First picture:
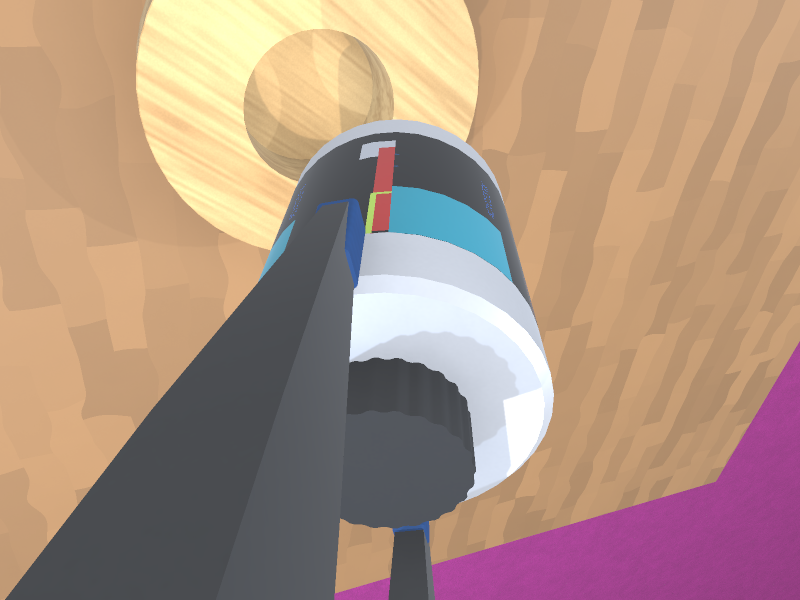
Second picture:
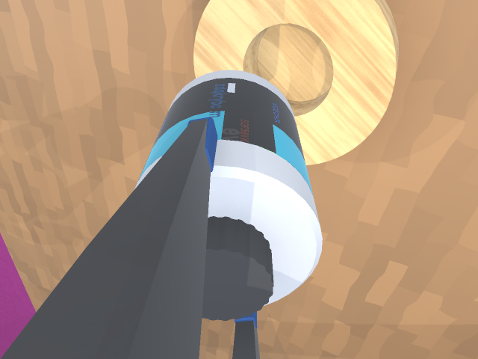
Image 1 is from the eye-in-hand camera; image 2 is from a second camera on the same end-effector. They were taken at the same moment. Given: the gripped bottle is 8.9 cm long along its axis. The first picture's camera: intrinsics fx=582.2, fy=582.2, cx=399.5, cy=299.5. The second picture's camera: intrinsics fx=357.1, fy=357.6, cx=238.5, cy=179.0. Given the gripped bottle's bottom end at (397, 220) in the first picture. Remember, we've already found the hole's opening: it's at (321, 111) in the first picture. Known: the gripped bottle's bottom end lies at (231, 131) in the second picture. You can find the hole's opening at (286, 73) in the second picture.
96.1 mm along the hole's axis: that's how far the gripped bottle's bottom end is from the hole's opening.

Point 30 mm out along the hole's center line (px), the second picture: (272, 88)
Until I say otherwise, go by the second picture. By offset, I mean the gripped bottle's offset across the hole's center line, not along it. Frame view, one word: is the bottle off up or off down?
up
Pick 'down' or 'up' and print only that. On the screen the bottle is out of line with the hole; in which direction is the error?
up
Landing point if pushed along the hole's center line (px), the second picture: (288, 69)
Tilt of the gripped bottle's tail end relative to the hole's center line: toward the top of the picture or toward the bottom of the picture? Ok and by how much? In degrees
0.1° down
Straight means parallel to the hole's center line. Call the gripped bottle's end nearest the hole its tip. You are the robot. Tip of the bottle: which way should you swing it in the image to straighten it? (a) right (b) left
a
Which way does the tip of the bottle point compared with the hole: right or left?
Left
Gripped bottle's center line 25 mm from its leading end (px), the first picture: (395, 267)
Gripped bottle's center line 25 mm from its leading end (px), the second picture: (228, 160)
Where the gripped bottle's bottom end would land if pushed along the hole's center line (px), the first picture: (319, 118)
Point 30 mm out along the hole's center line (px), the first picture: (341, 136)
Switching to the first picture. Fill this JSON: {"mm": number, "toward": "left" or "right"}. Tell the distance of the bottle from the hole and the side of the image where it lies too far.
{"mm": 1, "toward": "left"}
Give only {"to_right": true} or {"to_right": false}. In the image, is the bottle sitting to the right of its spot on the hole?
{"to_right": false}
